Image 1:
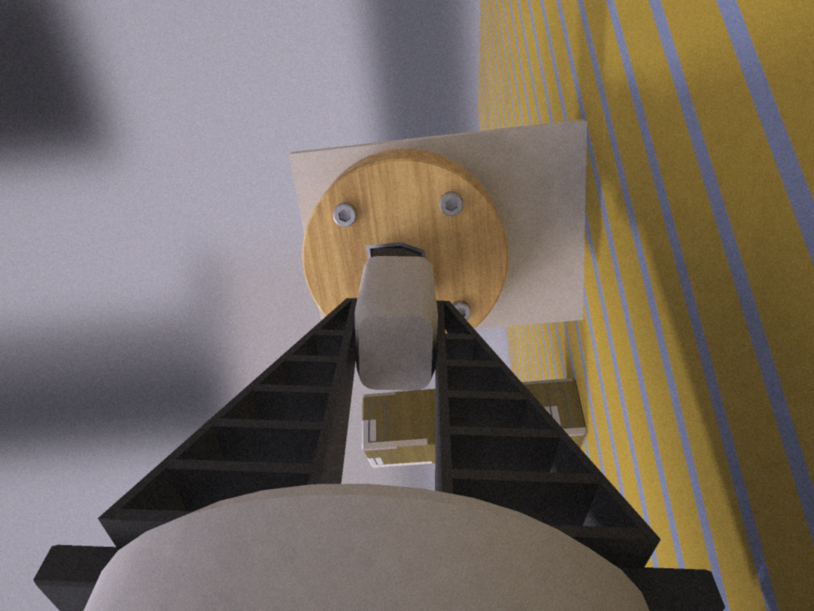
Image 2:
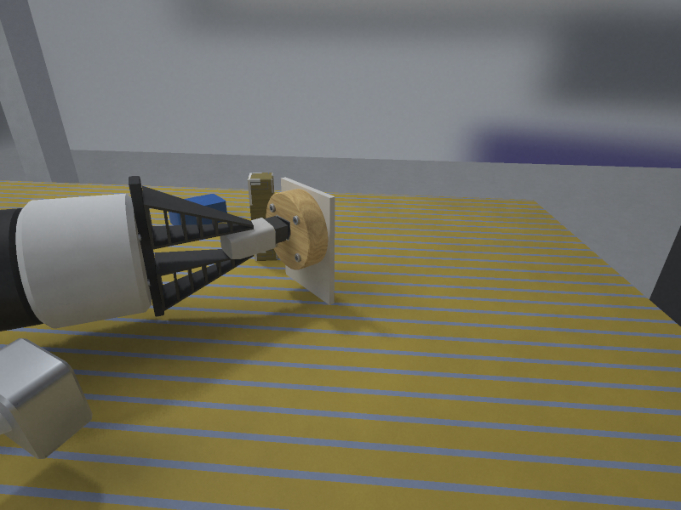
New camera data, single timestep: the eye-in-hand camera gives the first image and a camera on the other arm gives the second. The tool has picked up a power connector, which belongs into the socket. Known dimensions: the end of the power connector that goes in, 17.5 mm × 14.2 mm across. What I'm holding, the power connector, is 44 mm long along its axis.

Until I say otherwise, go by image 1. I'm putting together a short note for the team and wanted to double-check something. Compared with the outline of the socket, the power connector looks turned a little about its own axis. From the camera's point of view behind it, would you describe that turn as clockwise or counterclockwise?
Clockwise
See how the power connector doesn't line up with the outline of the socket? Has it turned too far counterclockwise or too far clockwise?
clockwise
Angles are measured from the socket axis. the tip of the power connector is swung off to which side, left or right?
left
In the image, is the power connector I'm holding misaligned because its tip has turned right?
No
